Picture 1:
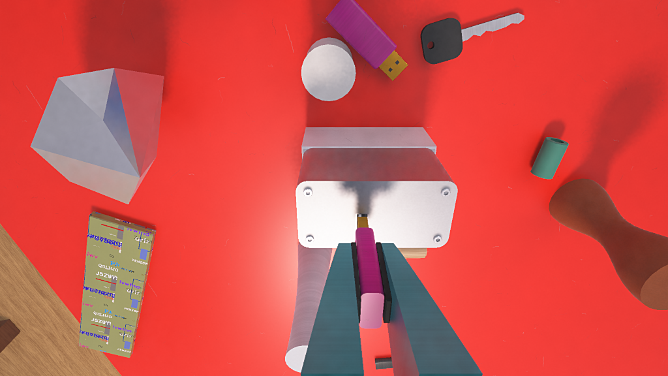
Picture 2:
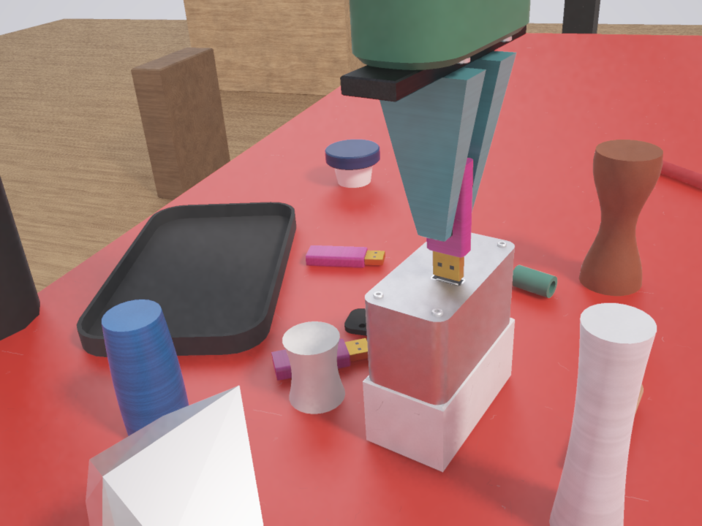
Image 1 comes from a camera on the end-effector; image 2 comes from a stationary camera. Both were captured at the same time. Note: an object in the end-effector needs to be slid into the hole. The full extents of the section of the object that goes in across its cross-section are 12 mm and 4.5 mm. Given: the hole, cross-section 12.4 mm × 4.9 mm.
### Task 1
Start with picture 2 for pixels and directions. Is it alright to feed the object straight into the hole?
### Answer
Yes. It's lined up and straight, so push it straight in.
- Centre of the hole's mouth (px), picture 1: x=361, y=225
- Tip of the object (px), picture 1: x=361, y=227
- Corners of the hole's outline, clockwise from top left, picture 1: x=356, y=213, x=367, y=213, x=366, y=235, x=356, y=235
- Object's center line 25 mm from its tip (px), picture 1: x=365, y=262
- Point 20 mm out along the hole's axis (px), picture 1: x=365, y=251
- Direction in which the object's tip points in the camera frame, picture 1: [0.01, -0.47, 0.88]
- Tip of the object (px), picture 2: x=448, y=275
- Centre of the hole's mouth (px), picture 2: x=447, y=279
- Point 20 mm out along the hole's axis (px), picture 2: x=448, y=235
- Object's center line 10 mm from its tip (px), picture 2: x=448, y=254
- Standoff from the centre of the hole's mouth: 2 mm
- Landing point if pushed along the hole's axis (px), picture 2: x=448, y=279
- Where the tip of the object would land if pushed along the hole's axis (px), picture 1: x=361, y=225
